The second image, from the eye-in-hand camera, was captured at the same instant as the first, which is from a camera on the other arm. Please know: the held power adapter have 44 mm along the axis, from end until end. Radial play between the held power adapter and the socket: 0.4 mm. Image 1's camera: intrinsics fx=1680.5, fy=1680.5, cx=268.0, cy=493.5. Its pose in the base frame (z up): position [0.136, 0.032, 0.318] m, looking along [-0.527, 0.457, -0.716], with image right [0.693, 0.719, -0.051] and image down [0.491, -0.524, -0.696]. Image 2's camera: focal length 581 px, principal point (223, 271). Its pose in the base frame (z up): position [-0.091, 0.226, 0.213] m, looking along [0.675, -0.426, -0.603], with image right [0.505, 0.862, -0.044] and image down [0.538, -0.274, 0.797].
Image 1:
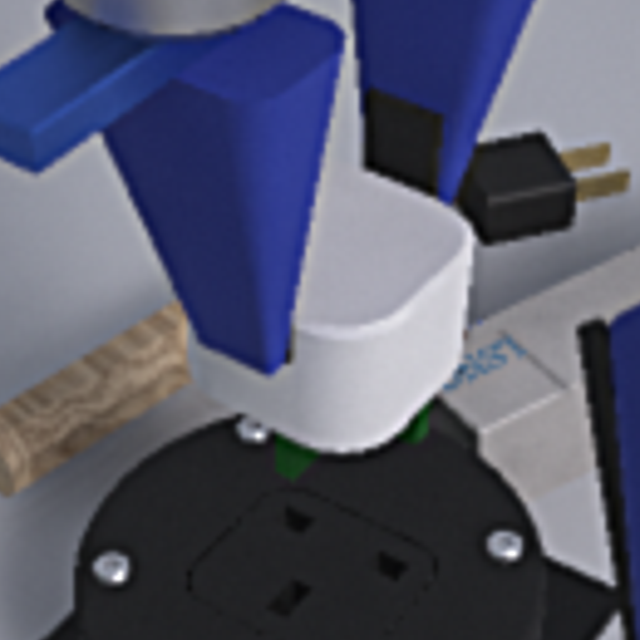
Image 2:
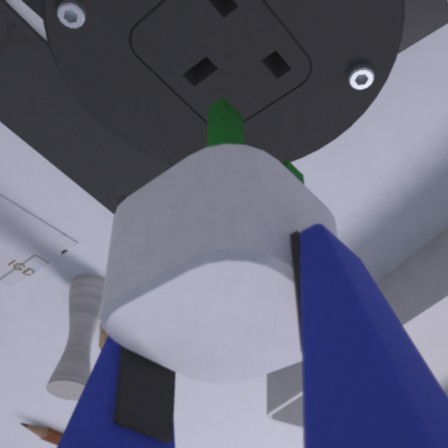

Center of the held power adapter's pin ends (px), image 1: (322, 439)
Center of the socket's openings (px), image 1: (311, 572)
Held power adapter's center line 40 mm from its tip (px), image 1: (329, 256)
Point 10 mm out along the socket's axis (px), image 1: (310, 537)
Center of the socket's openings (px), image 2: (221, 56)
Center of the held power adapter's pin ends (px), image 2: (224, 163)
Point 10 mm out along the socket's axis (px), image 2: (219, 79)
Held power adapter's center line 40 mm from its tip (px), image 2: (226, 315)
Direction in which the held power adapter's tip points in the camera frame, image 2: [-0.01, -0.81, 0.59]
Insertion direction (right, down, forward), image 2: [0.04, -0.80, 0.60]
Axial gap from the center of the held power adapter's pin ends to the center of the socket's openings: 37.3 mm
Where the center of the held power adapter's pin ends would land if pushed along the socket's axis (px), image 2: (230, 65)
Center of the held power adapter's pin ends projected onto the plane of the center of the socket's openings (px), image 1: (328, 580)

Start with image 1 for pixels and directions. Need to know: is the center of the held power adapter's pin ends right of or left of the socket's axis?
Right

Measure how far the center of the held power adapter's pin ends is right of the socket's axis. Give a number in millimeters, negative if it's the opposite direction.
3.0

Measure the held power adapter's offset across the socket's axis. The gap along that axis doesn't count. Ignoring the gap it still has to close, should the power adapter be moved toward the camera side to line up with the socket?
No

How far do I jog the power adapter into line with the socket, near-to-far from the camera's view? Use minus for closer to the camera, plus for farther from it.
+2.2 mm
